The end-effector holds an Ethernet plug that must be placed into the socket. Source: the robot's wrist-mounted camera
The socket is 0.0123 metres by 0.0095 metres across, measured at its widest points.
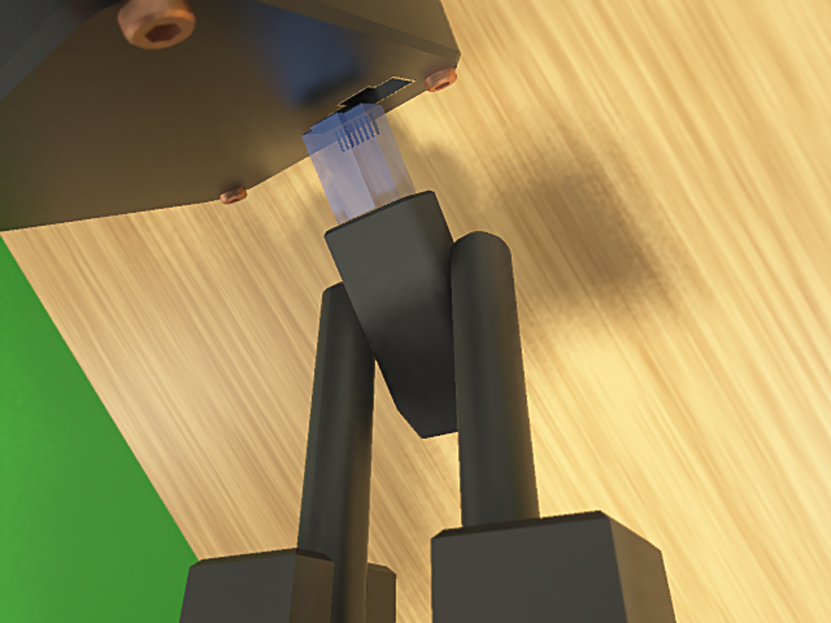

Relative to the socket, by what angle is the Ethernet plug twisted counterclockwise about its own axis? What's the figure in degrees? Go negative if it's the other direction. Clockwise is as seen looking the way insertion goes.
-3
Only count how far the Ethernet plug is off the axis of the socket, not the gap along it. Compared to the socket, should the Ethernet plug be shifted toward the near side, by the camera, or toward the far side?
Toward the far side, 3.9 mm.
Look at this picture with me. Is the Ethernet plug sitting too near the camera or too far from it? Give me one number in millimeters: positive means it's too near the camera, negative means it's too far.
+3.9 mm
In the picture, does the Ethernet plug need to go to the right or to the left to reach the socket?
It needs to go to the right.
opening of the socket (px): [371, 97]
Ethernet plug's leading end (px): [341, 119]
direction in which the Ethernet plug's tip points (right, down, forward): [-0.37, -0.92, -0.14]
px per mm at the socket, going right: 6.2
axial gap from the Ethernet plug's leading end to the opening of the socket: 2.2 mm
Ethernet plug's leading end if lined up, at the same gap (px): [377, 110]
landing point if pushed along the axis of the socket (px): [335, 105]
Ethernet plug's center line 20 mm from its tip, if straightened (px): [390, 239]
